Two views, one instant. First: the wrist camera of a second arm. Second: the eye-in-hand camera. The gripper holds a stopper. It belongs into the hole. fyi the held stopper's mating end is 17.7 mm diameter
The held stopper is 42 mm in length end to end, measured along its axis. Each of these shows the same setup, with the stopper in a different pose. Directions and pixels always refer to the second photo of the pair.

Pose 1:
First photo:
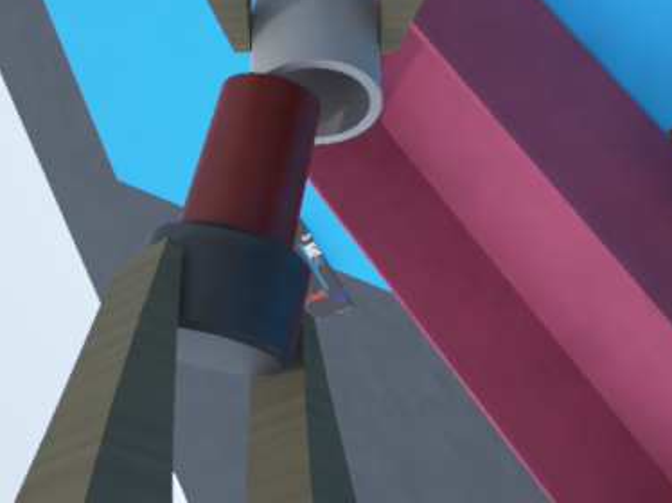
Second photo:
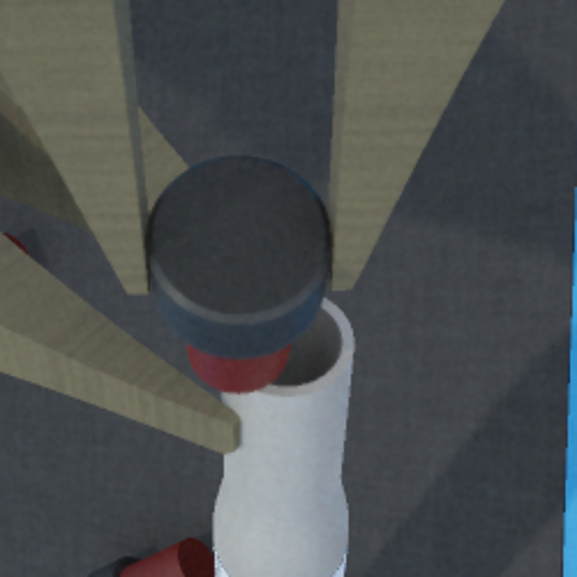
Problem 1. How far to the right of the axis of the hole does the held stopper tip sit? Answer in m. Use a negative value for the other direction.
-0.008

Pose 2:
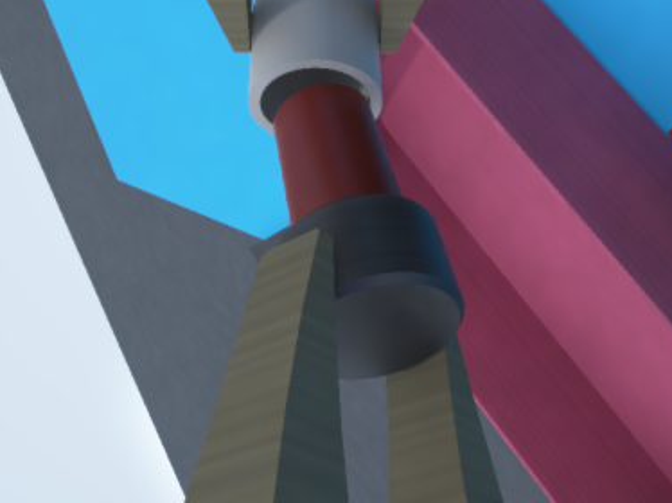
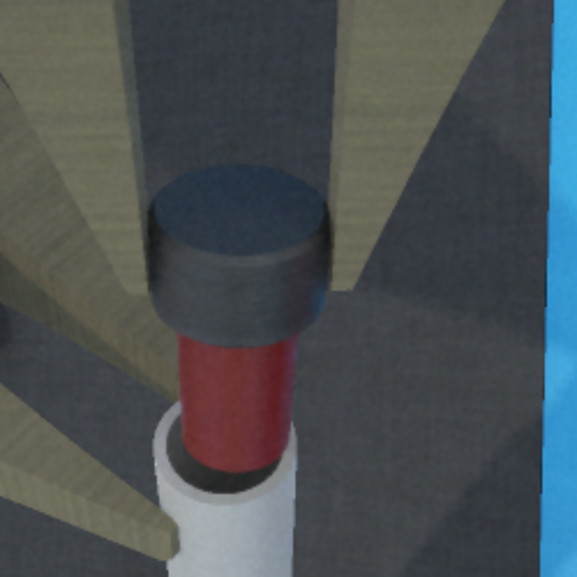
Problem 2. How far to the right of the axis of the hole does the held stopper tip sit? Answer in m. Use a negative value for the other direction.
0.002

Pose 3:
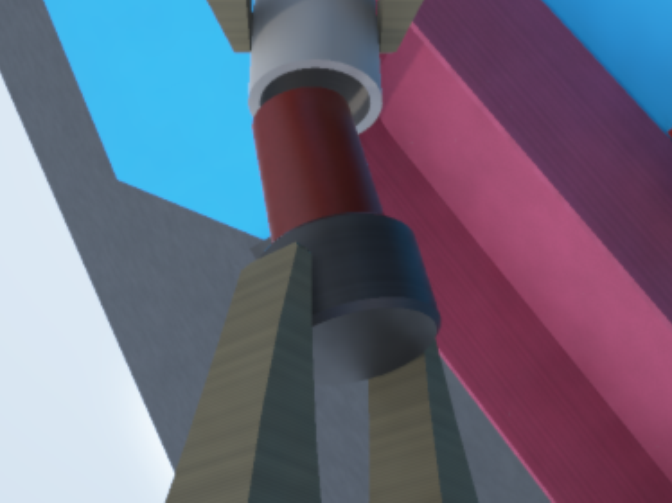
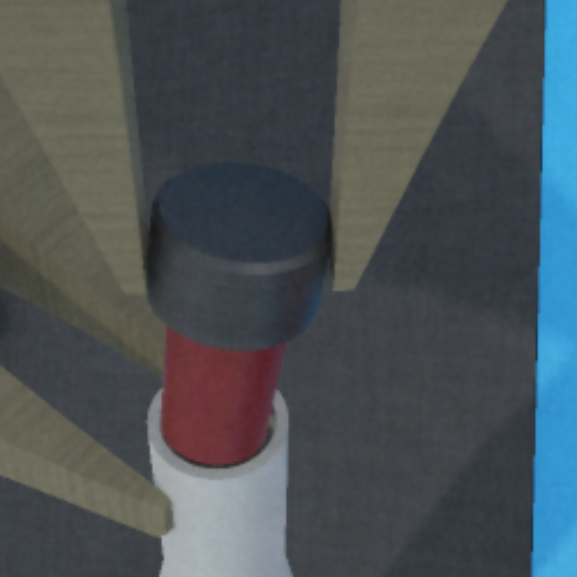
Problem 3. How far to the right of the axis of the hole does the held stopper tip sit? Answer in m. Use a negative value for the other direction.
-0.001

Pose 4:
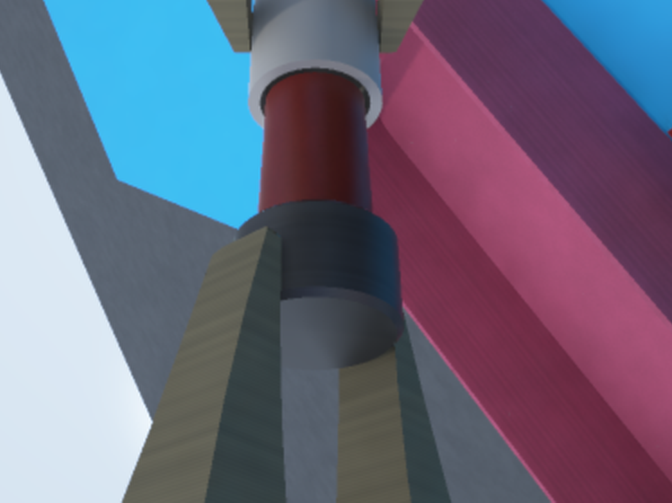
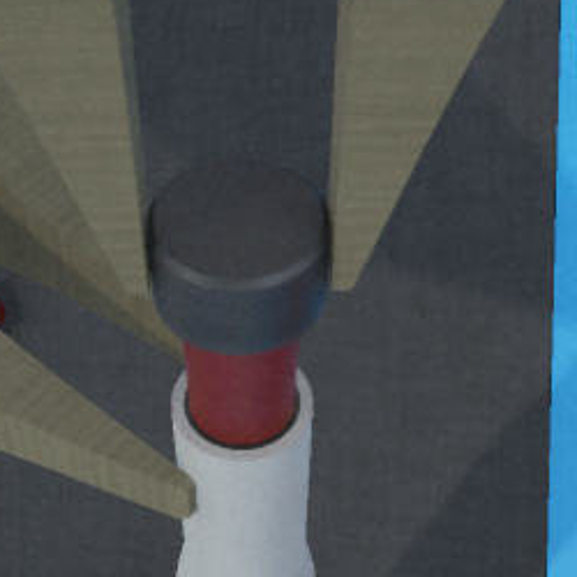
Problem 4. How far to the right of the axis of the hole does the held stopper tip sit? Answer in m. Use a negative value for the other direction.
0.000

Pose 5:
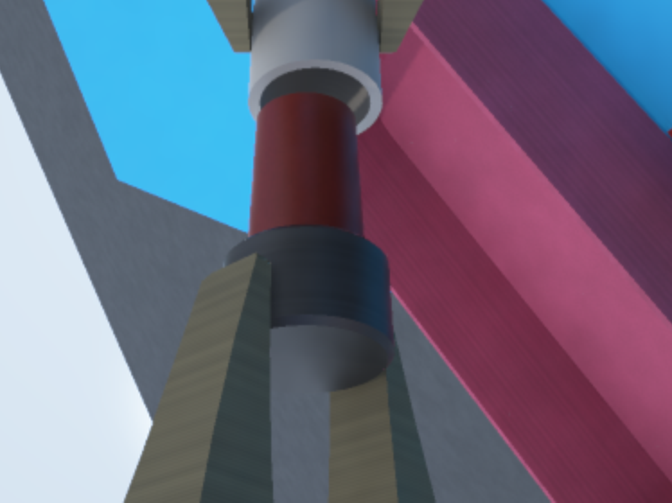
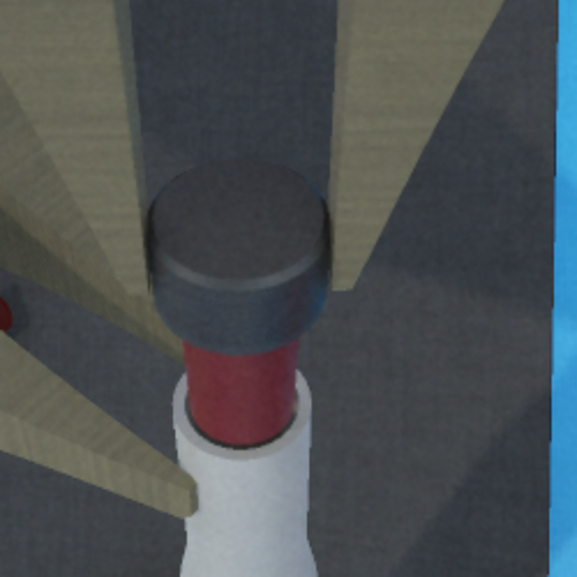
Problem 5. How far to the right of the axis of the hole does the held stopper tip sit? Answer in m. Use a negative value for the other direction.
0.000
